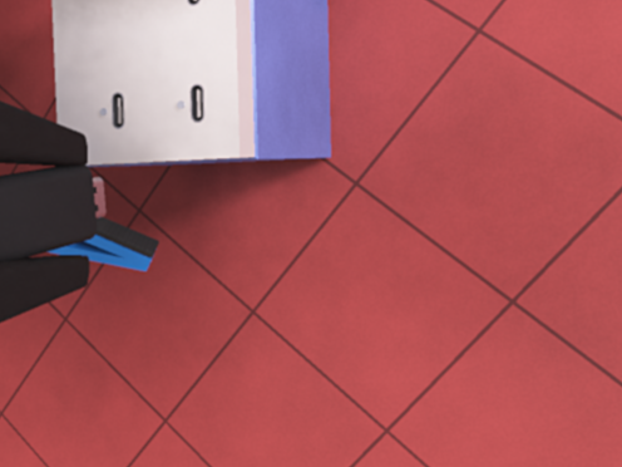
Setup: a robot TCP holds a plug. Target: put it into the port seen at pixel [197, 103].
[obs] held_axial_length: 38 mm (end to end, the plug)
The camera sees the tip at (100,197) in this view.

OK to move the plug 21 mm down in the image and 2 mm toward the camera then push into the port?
Not yet. That move goes the wrong way. Swing the plug's back end 5° up in the image and 4° toward the camera, pivoting on its tip. Shift the plug 21 mm up in the image and 2 mm toward the camera. Then guide it straight in.
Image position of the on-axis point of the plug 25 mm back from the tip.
(20,214)
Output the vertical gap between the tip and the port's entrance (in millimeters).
41 mm
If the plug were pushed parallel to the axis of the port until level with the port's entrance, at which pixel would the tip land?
(186,189)
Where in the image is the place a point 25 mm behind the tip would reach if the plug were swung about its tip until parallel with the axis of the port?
(28,203)
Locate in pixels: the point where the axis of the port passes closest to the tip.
(111,93)
